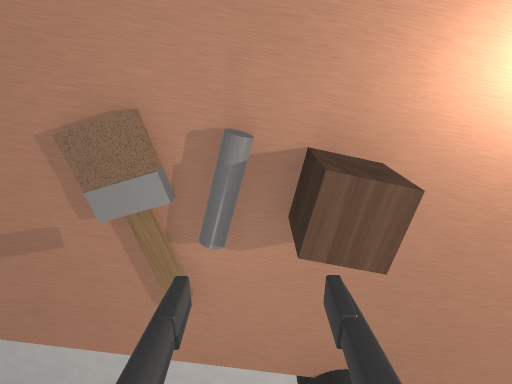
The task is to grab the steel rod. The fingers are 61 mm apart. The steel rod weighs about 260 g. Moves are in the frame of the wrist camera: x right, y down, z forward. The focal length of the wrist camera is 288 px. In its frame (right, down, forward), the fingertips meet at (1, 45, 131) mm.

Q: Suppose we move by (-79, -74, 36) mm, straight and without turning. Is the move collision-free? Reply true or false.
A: true

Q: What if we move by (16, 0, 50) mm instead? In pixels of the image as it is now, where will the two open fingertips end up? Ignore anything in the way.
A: (233, 263) and (330, 263)

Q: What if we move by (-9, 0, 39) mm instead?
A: (190, 268) and (293, 267)

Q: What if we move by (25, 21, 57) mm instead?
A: (248, 293) and (342, 292)

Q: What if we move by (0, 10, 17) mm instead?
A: (198, 298) and (316, 297)

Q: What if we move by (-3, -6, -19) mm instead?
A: (172, 291) and (329, 290)

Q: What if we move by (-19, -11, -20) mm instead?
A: (129, 279) and (287, 278)

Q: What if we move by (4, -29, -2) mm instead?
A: (198, 227) and (334, 226)

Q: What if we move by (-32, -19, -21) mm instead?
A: (93, 260) and (252, 259)
